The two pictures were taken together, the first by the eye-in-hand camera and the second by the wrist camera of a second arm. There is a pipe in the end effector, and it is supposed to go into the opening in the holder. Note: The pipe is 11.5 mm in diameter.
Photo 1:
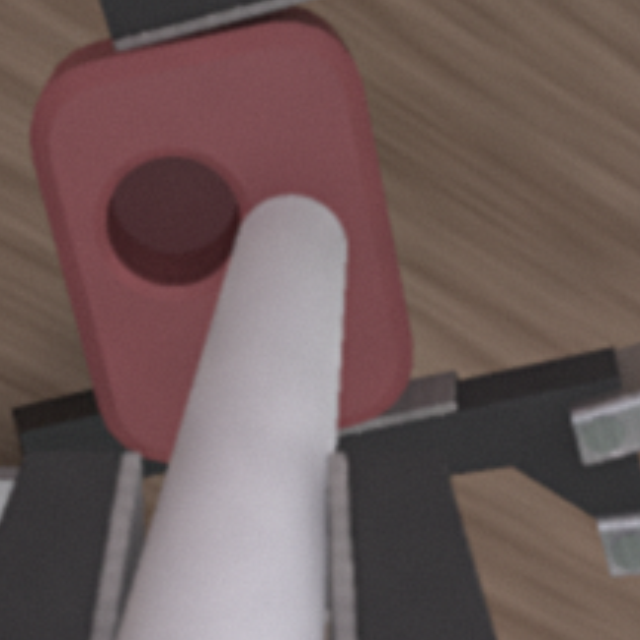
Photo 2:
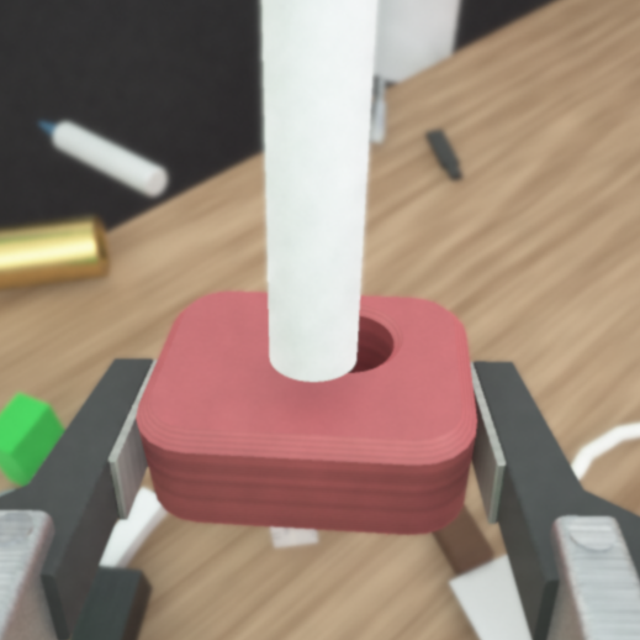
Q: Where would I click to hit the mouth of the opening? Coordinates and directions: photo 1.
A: (173,225)

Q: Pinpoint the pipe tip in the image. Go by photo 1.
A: (291,248)

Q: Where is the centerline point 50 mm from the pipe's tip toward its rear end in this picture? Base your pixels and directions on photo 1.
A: (261,418)

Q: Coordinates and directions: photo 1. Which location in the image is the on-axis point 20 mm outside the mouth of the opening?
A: (171,279)

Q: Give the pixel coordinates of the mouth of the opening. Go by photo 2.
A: (346,336)

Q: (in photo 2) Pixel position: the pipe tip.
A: (313,355)

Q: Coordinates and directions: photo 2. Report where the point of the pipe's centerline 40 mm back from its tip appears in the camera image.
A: (318,29)

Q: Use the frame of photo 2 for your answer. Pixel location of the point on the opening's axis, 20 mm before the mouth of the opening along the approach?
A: (346,216)

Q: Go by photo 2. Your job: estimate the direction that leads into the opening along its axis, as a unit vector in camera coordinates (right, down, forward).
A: [0.01, 0.79, 0.62]

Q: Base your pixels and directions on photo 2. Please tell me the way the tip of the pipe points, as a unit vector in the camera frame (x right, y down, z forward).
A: [-0.03, 0.84, 0.54]

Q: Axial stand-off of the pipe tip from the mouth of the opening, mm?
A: 5.6 mm

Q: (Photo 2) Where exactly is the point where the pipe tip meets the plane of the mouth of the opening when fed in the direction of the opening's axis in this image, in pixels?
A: (314,387)

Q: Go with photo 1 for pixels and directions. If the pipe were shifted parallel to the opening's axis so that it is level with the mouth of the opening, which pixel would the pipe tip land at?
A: (288,234)

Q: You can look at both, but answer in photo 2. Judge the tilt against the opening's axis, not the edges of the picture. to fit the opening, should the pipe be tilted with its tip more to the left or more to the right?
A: right

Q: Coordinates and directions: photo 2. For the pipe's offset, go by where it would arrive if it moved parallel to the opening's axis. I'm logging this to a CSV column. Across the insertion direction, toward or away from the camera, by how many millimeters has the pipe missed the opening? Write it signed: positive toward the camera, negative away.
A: 11.4

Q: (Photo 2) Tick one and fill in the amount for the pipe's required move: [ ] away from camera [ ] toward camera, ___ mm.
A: Away from camera, 11.4 mm

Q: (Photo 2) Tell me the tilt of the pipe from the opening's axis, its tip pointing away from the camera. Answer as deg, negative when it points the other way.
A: -5

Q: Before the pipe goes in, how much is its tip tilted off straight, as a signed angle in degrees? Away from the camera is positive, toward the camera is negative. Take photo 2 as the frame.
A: -5°

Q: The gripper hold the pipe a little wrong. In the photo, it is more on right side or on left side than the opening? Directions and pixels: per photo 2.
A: Left side

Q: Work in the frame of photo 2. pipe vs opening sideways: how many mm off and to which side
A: 4.7 mm, left
